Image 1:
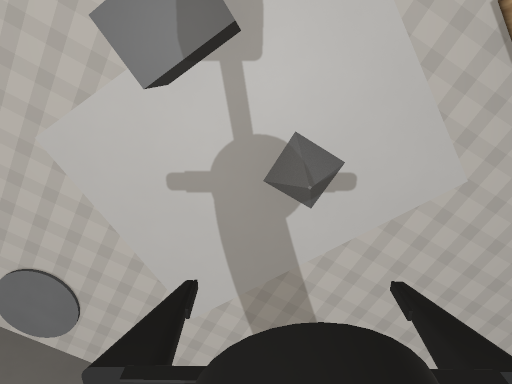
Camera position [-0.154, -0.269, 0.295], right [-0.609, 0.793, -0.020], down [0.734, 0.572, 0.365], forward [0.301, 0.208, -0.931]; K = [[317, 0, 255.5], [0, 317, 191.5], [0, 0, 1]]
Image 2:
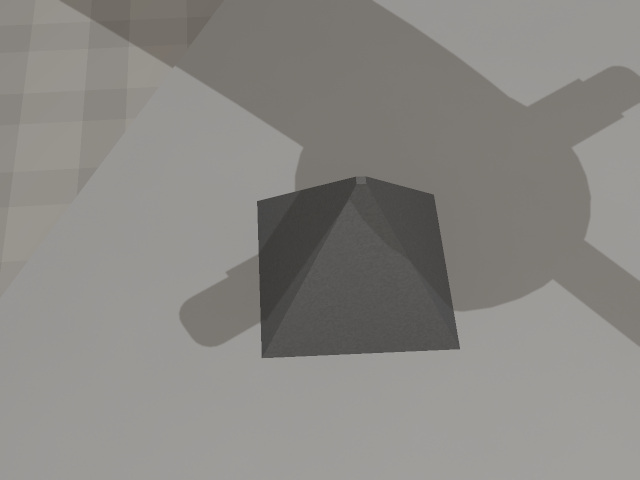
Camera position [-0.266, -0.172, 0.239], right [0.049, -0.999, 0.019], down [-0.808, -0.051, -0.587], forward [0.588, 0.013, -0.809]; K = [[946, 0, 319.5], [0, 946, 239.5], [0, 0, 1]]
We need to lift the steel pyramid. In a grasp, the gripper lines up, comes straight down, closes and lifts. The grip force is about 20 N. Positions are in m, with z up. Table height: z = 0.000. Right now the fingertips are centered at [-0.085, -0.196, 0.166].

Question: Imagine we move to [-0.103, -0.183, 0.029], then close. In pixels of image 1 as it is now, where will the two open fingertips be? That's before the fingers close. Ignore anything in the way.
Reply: [249, 180] and [356, 180]

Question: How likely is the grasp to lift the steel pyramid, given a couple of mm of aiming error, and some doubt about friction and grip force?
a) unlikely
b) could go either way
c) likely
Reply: a

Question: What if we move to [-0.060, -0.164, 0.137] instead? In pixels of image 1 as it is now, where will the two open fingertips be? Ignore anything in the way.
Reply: [227, 306] and [379, 307]

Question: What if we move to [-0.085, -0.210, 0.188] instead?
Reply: [160, 299] and [386, 301]
